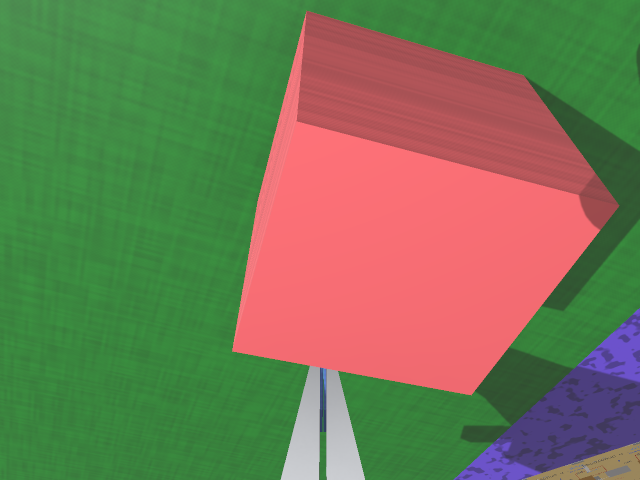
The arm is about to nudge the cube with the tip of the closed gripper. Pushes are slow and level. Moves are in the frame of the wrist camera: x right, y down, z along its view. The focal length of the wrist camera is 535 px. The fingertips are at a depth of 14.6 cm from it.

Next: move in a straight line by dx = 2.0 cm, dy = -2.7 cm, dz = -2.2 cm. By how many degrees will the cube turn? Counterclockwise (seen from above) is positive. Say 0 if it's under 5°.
19

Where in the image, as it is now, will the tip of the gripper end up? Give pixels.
(408, 272)

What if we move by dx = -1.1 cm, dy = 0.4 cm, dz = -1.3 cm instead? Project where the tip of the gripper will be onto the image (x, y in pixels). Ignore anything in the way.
(280, 395)

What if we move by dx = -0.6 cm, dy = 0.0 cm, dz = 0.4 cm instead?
(303, 363)
